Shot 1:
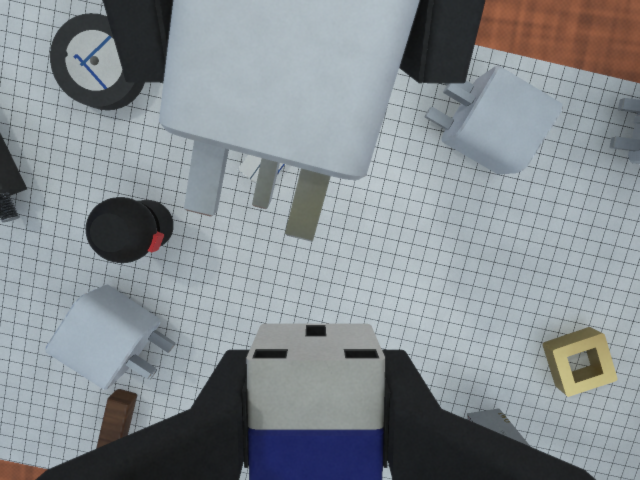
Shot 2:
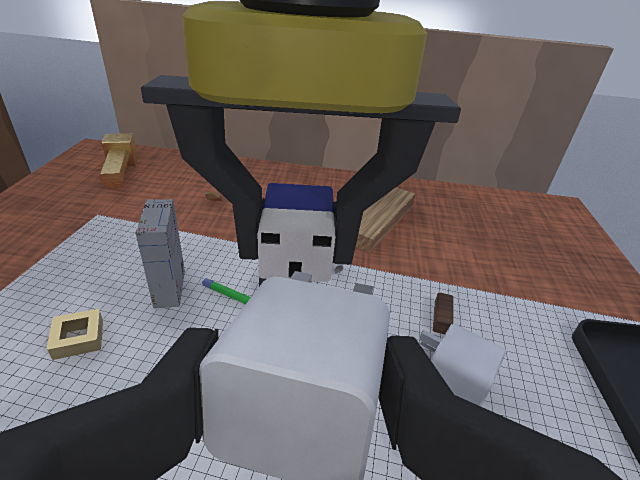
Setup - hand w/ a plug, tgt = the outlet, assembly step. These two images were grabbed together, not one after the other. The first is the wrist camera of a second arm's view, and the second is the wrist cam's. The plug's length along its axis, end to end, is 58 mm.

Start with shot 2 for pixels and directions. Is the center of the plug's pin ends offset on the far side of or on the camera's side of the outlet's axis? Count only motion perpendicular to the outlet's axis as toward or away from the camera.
Camera's side
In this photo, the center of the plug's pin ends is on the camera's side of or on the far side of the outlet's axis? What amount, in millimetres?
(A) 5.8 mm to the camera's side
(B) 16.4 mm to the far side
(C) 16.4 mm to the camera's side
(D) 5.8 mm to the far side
A
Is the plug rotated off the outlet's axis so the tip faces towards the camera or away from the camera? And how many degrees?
14° away
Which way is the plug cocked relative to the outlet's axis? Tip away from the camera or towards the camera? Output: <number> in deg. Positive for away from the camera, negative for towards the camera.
14
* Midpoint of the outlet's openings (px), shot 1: x=315, y=339
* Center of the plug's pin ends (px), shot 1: x=257, y=212
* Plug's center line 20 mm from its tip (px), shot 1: x=275, y=129
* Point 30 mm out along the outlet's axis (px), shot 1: x=315, y=227
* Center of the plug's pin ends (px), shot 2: x=330, y=305
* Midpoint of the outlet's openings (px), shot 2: x=295, y=257
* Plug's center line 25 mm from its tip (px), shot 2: x=313, y=347
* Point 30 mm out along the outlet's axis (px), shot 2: x=291, y=307
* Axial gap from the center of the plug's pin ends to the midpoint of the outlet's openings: 34.2 mm
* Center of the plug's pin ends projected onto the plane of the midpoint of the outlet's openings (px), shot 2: x=328, y=247
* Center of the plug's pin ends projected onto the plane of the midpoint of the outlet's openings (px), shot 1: x=259, y=348
